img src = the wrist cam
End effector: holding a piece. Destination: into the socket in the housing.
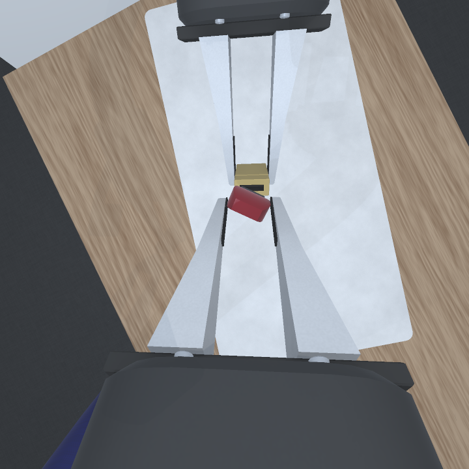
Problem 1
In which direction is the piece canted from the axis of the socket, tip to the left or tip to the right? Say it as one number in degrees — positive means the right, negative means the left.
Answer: 6
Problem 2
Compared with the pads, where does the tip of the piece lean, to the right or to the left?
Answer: Right
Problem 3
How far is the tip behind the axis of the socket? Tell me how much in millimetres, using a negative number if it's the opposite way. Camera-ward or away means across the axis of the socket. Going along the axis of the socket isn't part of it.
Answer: 0.1
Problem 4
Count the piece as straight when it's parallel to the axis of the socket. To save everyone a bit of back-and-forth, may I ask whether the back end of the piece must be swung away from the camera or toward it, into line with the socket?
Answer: Away
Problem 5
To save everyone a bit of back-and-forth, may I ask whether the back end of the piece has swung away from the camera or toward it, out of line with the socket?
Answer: Toward
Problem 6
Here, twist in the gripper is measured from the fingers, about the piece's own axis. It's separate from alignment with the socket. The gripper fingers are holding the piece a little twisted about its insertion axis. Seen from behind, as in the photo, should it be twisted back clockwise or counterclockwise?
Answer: Counterclockwise
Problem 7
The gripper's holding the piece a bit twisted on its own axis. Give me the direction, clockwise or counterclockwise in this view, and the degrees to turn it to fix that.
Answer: Counterclockwise, 25°
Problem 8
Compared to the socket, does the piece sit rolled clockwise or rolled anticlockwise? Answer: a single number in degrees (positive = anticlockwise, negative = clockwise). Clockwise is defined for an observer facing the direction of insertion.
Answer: -24
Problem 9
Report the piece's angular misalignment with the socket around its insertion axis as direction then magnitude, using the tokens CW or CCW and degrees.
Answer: CW 24
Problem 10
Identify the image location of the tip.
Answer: x=252, y=193
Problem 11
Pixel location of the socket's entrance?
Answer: x=251, y=188
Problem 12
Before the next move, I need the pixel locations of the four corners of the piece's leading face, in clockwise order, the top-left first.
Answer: x=242, y=186, x=264, y=196, x=261, y=201, x=240, y=191
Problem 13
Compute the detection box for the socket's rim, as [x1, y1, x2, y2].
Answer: [239, 184, 263, 191]
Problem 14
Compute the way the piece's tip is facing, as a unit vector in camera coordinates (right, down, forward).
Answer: [0.18, -0.41, 0.89]
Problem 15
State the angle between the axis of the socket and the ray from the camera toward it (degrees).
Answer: 20 degrees
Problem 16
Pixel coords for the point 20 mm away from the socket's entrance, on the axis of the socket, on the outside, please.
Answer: x=252, y=198
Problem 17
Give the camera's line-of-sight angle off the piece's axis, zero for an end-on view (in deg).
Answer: 16 degrees
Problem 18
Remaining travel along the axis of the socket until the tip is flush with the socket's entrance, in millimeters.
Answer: 11.2 mm
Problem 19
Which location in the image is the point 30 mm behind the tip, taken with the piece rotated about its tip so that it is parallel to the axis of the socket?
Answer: x=252, y=213
